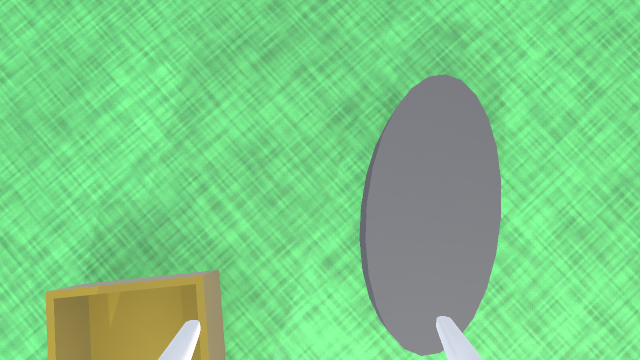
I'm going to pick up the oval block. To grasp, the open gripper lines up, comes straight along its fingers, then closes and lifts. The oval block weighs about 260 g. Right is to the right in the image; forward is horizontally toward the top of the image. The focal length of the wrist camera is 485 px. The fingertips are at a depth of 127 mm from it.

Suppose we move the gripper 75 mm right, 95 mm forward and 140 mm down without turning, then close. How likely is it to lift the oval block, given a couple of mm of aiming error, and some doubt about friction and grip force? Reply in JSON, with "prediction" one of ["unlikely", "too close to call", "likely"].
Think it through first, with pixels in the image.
Open fingertips: (394, 110) and (502, 109)
Their height above the table: 20 mm
Way in: a finger hits the oval block at (398, 120).
Answer: {"prediction": "unlikely"}

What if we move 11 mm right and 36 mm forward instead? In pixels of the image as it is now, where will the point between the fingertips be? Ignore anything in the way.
(360, 187)

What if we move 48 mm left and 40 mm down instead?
(179, 303)

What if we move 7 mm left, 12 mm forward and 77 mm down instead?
(301, 261)

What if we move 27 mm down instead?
(318, 309)

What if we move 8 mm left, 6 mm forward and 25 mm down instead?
(293, 291)

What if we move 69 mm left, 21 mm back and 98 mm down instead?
(166, 332)
